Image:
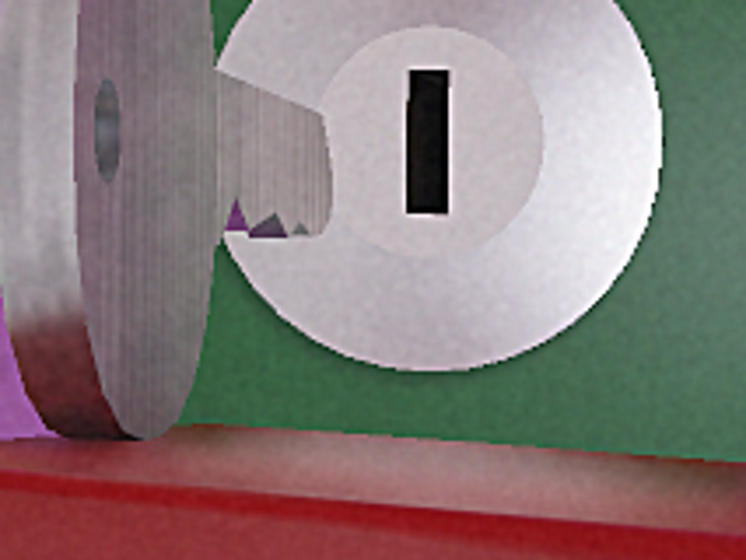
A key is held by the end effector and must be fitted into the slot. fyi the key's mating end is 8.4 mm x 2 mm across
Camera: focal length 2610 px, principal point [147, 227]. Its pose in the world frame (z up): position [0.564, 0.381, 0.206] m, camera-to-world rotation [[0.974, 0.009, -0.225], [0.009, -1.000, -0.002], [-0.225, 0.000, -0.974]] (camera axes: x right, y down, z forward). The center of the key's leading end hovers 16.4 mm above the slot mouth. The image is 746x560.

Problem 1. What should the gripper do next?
Shift the key 4 mm right and 3 mm toward the top of the picture. Then slide it straight in.
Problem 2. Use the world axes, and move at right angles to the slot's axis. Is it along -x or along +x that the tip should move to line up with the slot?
+x
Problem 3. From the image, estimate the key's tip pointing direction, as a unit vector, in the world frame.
[0.02, -0.03, -1.00]
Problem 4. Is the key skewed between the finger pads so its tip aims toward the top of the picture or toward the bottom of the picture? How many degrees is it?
2 degrees down
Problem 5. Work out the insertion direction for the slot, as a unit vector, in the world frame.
[0.00, 0.00, -1.00]
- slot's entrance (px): [427, 142]
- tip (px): [314, 192]
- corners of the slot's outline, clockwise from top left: [407, 69], [449, 69], [448, 214], [406, 214]
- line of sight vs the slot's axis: 7 degrees
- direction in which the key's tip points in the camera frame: [0.24, 0.03, 0.97]
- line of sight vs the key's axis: 11 degrees
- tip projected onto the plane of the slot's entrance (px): [356, 196]
